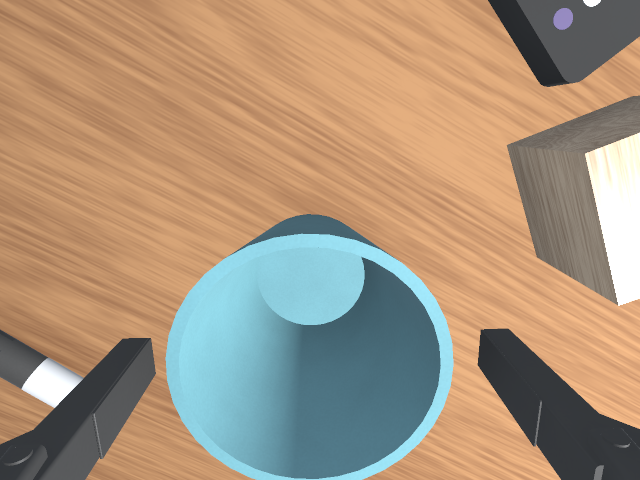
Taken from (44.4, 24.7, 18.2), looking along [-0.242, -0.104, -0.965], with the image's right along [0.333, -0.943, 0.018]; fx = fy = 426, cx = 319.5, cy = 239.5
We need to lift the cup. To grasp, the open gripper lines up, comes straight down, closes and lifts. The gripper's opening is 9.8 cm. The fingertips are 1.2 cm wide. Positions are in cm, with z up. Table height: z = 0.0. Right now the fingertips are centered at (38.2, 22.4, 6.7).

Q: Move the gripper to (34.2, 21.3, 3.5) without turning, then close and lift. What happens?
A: A finger catches its edge, and pushes it aside.

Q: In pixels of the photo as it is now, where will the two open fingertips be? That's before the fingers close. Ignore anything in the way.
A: (183, 405) and (430, 398)
